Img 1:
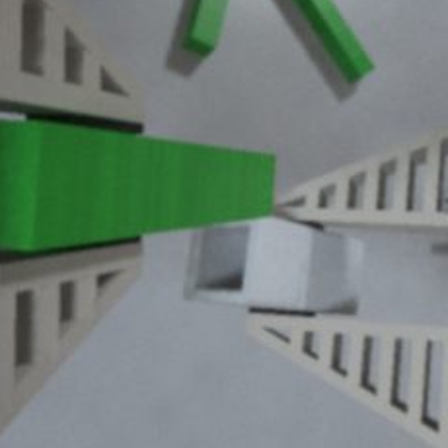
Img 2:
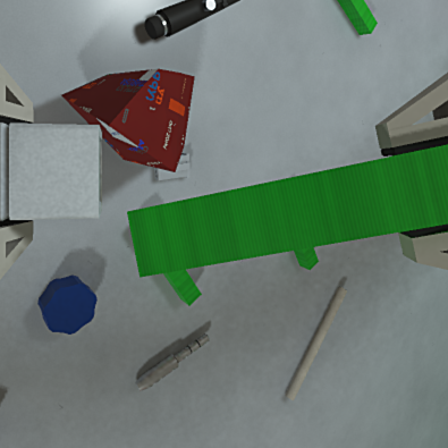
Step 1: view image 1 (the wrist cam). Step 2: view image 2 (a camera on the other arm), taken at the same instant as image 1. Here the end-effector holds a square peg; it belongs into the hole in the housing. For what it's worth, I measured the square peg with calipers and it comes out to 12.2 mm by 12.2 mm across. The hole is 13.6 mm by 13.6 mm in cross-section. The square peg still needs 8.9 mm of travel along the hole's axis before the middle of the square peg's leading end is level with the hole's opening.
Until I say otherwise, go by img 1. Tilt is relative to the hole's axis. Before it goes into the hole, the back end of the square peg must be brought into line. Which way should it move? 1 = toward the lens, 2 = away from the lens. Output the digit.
2

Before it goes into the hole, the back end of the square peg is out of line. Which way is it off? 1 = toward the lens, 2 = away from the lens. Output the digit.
1

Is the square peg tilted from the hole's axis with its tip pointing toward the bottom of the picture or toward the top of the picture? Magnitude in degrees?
up, 8 degrees

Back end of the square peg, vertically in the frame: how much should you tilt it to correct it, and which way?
8°, up

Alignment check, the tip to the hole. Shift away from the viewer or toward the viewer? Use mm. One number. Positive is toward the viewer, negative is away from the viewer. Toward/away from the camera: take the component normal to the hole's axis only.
-9.8
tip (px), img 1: (244, 183)
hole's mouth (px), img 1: (220, 256)
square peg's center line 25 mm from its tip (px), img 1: (191, 183)
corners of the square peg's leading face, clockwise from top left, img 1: (216, 150), (276, 154), (272, 217), (211, 212)
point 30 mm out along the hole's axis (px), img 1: (98, 234)
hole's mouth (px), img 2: (100, 171)
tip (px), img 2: (145, 239)
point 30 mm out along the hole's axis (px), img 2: (231, 171)
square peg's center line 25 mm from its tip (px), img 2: (270, 215)
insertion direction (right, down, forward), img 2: [-0.98, 0.00, -0.22]
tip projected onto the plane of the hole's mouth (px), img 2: (98, 241)
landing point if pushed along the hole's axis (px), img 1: (273, 193)

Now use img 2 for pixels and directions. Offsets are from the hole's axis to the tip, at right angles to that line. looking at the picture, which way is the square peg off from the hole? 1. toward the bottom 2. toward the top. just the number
1
